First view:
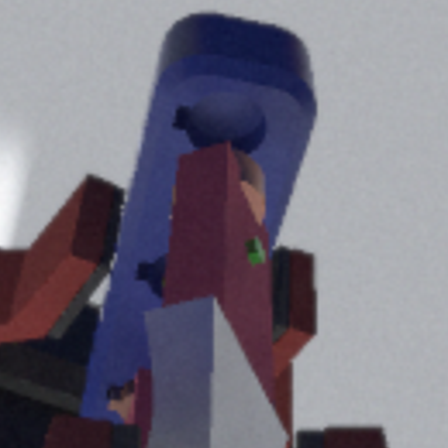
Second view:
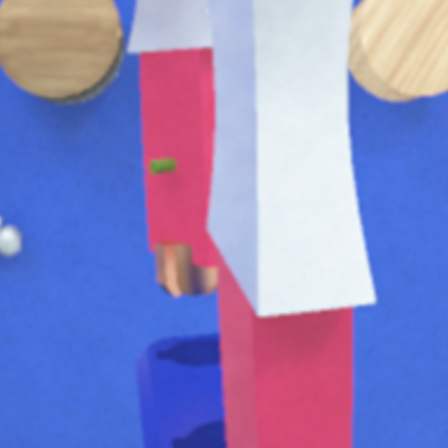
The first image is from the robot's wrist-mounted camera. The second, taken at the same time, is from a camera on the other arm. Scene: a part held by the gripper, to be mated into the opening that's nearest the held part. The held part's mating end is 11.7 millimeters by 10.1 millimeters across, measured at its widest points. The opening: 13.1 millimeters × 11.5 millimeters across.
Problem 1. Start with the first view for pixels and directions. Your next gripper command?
Turn the part 33 degrees clockwise, as seen from its back end. Then push it straight in.

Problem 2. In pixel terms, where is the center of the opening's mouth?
(226, 126)

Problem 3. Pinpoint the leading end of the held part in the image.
(225, 172)

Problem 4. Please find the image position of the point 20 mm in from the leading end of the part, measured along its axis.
(222, 267)

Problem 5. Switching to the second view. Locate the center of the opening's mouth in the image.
(200, 352)

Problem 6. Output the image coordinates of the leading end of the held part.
(196, 287)

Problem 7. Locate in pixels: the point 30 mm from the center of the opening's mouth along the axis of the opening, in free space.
(191, 176)

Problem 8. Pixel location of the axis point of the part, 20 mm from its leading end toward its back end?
(189, 166)

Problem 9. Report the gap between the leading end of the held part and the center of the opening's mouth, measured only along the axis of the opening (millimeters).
12

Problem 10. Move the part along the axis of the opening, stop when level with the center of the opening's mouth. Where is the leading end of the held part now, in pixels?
(200, 352)

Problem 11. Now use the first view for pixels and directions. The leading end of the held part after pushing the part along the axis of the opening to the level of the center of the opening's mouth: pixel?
(225, 126)
